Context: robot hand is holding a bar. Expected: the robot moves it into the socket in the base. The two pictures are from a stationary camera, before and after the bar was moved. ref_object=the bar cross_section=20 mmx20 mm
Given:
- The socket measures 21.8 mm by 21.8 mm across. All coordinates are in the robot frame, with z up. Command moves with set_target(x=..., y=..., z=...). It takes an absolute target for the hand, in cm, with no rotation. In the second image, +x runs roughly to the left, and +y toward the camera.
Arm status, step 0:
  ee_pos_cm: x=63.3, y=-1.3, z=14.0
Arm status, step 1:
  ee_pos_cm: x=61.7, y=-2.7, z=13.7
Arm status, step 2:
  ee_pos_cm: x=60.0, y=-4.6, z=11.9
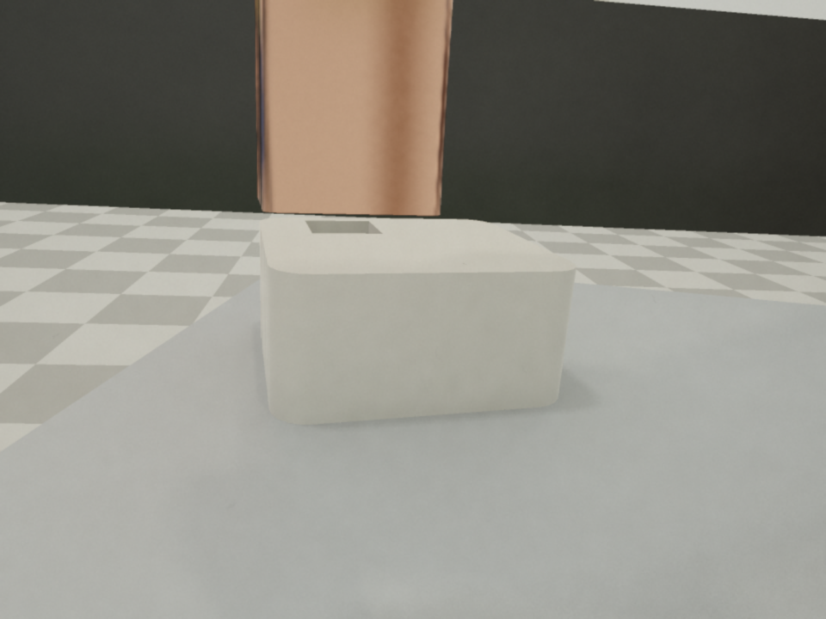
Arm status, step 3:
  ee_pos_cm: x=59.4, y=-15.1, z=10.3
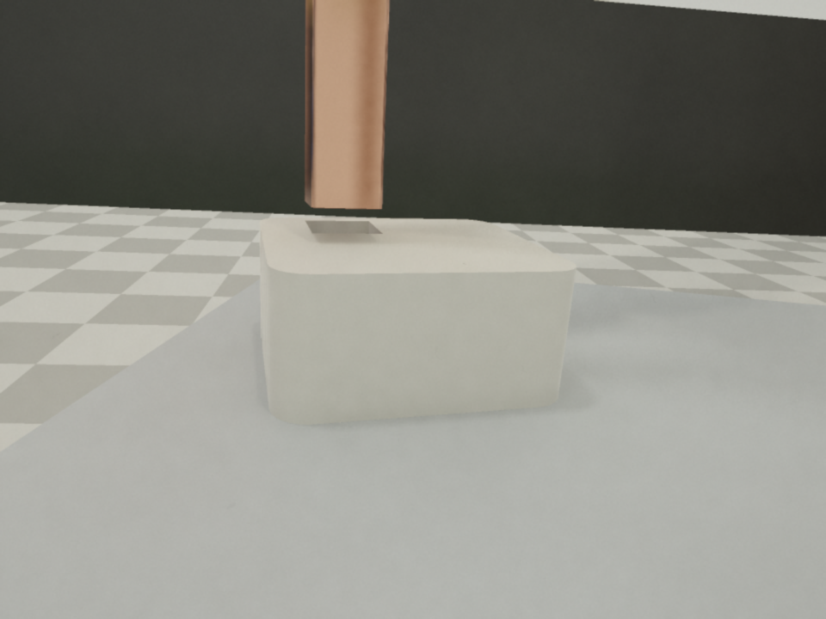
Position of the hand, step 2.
x=60.0, y=-4.6, z=11.9
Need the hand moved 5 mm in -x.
set_target(x=58.9, y=-15.1, z=10.3)
